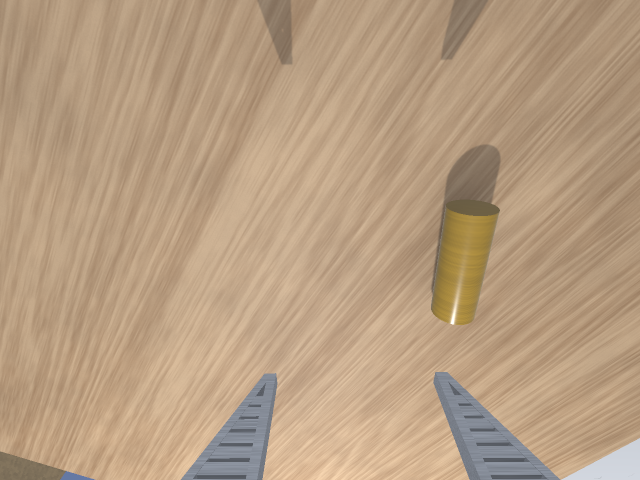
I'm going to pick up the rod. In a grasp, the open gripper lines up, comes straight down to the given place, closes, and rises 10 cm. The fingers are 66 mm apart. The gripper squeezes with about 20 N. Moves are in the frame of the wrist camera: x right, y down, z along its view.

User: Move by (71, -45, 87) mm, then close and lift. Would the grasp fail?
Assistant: No

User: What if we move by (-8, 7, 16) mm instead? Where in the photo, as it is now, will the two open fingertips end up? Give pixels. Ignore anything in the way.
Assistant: (265, 377) and (404, 376)

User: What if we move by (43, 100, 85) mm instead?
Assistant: (354, 461) and (448, 461)

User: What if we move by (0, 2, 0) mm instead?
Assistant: (276, 383) and (434, 382)

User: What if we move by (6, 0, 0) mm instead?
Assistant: (291, 378) and (448, 377)
